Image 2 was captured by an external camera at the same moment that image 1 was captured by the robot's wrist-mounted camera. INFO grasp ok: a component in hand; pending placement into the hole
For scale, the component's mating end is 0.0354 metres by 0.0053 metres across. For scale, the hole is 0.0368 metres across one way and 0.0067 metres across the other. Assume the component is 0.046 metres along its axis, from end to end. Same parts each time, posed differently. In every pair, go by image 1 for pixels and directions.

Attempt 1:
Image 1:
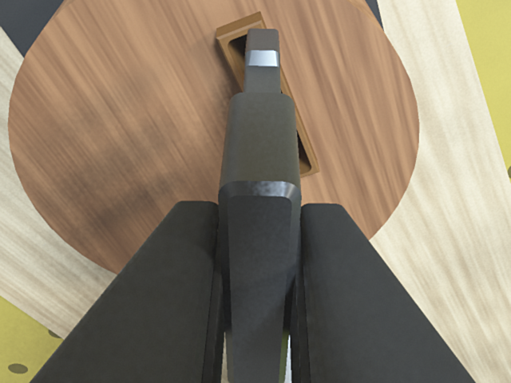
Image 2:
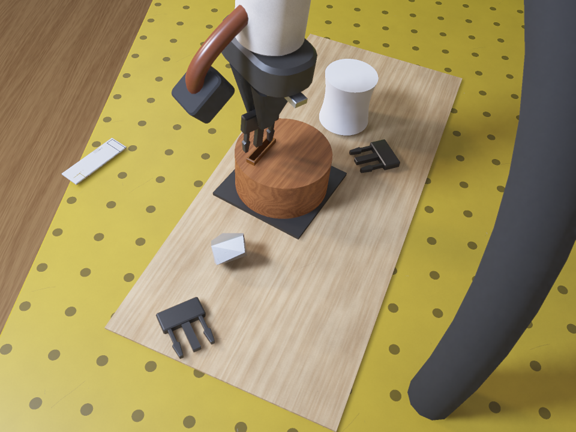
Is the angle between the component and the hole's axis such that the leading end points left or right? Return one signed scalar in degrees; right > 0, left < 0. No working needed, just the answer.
+4
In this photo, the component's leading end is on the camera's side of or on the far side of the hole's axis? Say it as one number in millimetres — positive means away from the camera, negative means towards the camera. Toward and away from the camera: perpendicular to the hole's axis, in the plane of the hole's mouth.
-7.6
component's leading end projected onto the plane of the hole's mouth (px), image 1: [258, 82]

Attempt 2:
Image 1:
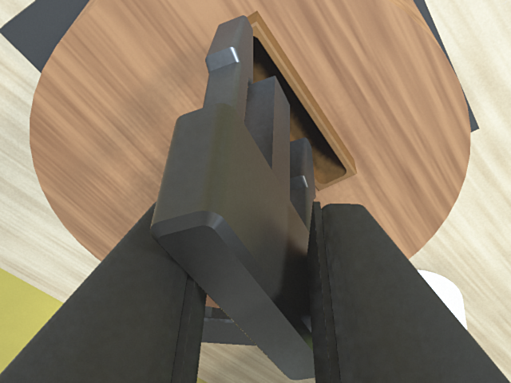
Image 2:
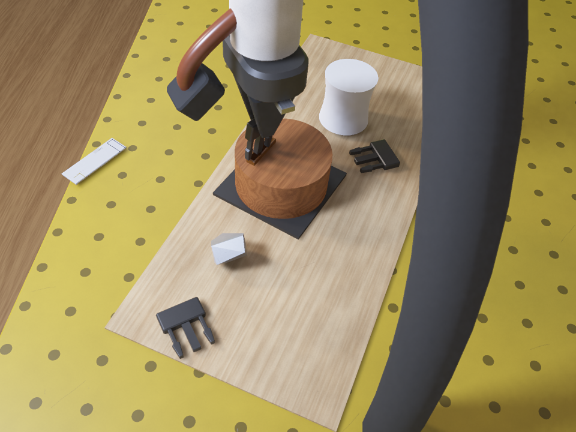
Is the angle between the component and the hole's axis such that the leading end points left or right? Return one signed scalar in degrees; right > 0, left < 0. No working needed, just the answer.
+2
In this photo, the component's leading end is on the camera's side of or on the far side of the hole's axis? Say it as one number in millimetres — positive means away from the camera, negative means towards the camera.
-6.6
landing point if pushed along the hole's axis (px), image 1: [269, 88]

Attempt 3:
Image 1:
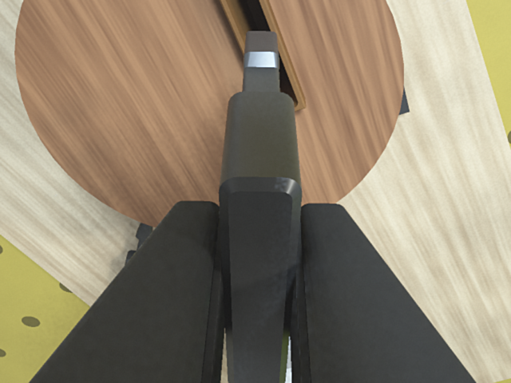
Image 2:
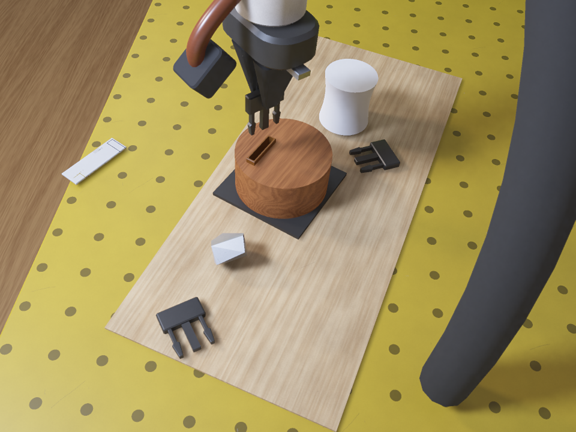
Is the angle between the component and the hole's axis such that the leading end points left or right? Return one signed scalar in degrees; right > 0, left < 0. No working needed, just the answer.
0
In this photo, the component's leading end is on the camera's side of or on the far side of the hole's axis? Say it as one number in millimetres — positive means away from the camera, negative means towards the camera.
+2.2
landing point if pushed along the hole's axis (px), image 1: [260, 53]

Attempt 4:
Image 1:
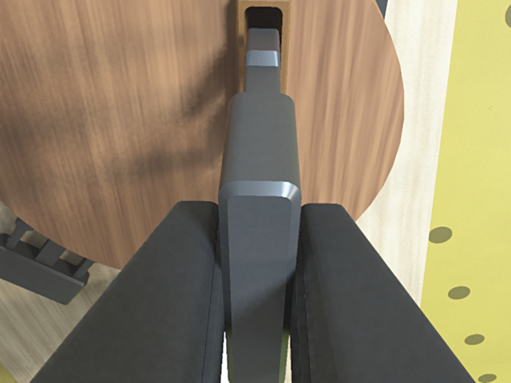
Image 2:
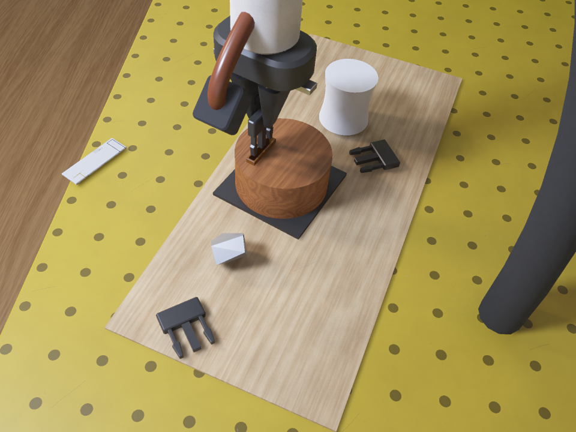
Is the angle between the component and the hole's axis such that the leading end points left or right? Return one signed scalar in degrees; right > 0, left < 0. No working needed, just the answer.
0
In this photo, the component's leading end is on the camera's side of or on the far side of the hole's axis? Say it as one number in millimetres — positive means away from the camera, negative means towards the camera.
0.0
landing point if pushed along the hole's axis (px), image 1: [261, 100]
